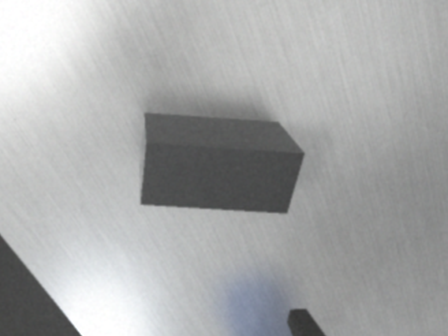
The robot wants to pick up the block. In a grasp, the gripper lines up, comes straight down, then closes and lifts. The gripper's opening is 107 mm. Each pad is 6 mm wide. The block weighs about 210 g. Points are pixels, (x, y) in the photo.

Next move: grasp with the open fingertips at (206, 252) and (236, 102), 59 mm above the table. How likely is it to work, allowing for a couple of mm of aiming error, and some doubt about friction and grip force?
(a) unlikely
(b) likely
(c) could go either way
a
